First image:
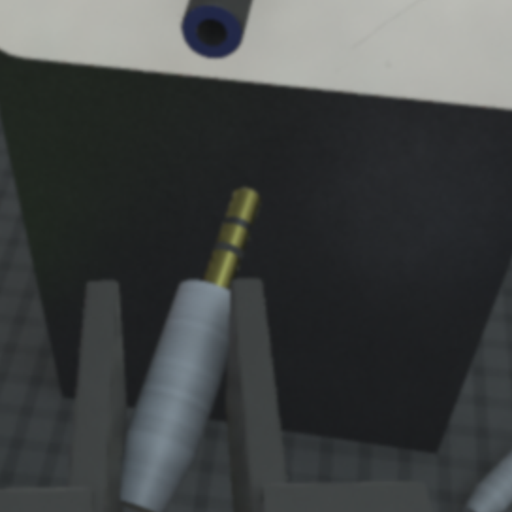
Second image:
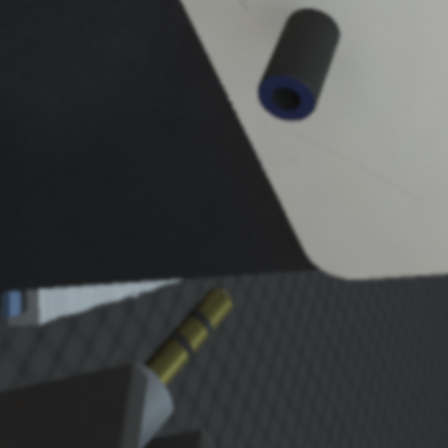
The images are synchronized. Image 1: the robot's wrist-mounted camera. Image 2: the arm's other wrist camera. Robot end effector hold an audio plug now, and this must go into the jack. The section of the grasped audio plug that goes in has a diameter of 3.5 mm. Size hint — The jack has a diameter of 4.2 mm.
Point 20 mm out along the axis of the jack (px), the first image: (183, 129)
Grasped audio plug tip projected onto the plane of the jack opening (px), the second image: (277, 150)
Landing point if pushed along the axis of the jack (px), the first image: (275, 69)
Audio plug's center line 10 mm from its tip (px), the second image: (168, 359)

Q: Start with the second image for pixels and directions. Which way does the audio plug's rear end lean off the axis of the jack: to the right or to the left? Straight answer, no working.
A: Left

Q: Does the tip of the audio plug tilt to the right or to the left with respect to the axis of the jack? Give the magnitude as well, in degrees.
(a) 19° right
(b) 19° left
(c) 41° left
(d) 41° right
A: a
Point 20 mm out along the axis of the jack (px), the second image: (242, 211)
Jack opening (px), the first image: (211, 32)
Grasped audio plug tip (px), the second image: (223, 296)

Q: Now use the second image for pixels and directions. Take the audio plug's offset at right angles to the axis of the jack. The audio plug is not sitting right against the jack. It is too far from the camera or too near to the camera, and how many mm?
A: Too far from the camera, by 9.9 mm.

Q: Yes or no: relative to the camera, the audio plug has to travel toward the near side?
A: Yes
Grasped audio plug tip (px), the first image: (248, 193)
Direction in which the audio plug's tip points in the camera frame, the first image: [0.32, -0.89, 0.32]
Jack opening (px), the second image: (286, 98)
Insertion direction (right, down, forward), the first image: [0.18, -0.77, 0.61]

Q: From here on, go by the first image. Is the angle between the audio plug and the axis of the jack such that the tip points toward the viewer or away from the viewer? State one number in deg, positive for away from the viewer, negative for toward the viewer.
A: -19

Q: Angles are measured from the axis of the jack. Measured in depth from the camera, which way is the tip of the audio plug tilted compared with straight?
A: Toward the camera

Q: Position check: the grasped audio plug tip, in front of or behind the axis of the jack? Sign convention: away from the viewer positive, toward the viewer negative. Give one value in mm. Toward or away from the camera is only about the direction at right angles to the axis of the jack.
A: 3.1
